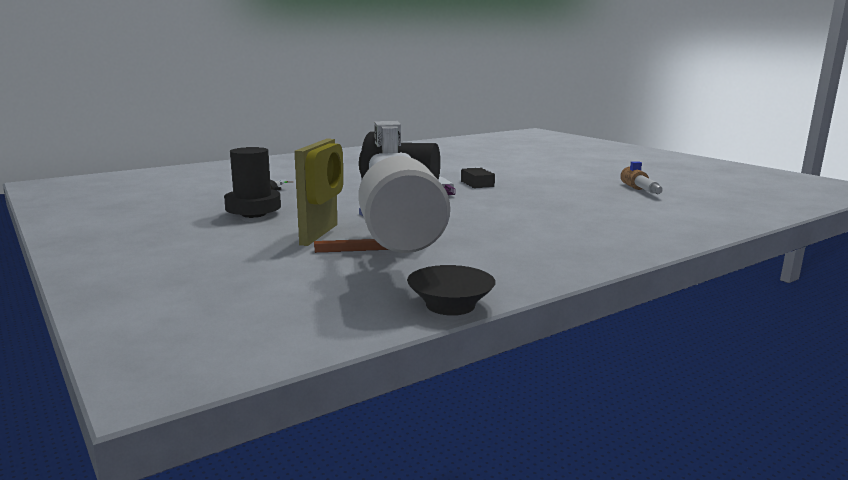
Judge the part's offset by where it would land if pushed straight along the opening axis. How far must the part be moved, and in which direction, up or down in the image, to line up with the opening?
8 mm down

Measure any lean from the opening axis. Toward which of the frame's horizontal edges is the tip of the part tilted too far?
Toward the bottom edge

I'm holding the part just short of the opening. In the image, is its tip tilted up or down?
Down

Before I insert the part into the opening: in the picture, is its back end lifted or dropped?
Lifted
